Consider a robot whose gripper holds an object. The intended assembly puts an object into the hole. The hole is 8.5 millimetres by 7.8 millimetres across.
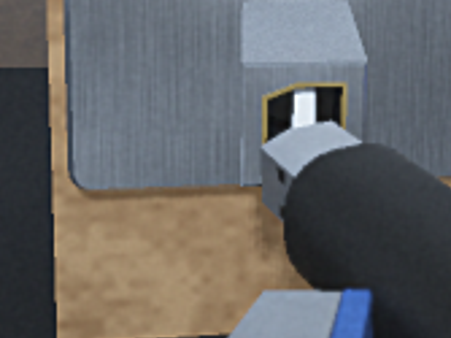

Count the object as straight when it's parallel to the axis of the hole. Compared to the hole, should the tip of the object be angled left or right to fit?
Right.
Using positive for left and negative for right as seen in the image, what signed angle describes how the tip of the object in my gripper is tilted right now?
19°
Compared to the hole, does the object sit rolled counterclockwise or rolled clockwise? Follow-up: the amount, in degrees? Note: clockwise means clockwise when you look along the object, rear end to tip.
counterclockwise, 3°
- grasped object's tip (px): (296, 166)
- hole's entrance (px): (304, 125)
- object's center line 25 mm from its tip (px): (416, 268)
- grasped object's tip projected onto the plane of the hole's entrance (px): (292, 128)
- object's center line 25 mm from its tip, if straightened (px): (310, 297)
